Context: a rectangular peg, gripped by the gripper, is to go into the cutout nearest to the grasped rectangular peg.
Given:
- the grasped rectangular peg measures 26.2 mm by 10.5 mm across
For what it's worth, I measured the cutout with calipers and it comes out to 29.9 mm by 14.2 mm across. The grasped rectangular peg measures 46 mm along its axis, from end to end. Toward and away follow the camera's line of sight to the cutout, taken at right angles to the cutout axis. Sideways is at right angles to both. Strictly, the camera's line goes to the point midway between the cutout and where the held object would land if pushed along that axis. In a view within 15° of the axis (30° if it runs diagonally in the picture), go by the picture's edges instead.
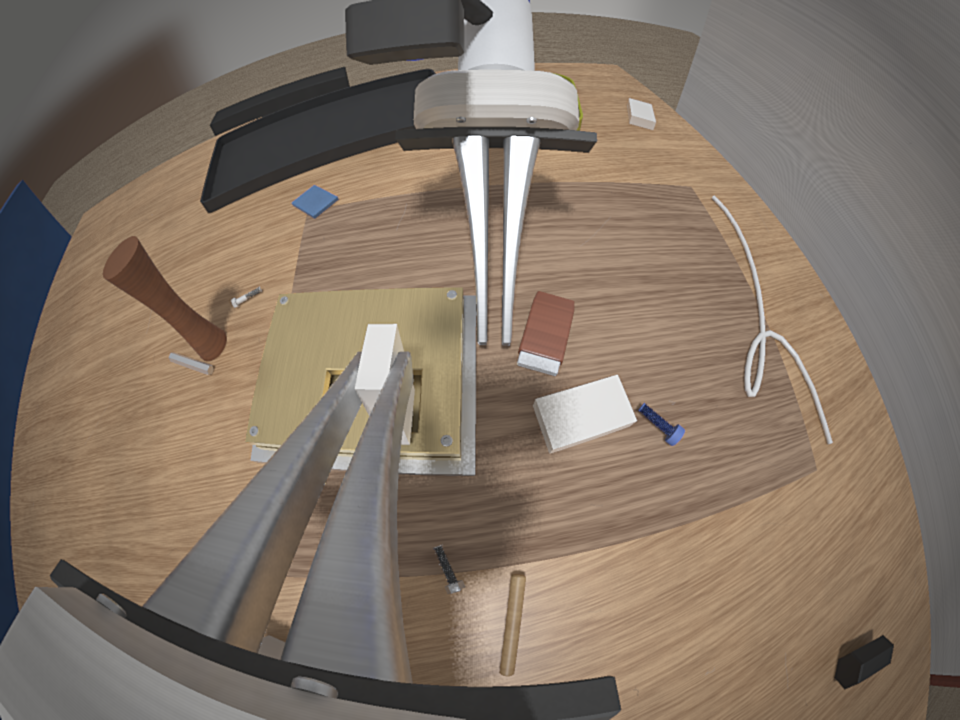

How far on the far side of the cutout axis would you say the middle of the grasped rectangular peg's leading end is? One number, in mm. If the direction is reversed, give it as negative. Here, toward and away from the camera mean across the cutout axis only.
-7.5
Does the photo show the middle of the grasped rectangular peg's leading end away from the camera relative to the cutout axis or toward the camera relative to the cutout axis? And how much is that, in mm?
toward, 7.5 mm
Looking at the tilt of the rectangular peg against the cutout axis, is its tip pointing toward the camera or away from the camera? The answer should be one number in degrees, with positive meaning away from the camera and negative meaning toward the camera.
-8
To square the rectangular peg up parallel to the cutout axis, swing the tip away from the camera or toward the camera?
away
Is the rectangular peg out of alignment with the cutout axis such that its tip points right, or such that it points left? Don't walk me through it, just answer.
left
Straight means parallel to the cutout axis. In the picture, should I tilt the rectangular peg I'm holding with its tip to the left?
No
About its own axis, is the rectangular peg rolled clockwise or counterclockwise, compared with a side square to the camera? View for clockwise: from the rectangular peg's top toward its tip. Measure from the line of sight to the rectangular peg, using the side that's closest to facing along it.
clockwise
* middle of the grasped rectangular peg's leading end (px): (400, 416)
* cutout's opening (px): (404, 399)
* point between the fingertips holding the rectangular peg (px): (385, 365)
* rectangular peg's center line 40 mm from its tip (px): (380, 365)
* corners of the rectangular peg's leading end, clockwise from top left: (391, 389), (414, 390), (409, 444), (385, 443)
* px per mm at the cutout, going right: 2.2
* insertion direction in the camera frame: [0.00, 0.42, 0.91]
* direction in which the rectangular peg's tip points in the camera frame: [0.00, 0.56, 0.83]
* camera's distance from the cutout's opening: 17.3 cm
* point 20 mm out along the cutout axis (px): (395, 383)
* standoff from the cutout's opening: 5.0 mm
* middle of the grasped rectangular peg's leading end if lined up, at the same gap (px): (402, 396)
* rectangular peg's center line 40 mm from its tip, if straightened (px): (377, 381)
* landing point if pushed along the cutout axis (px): (402, 419)
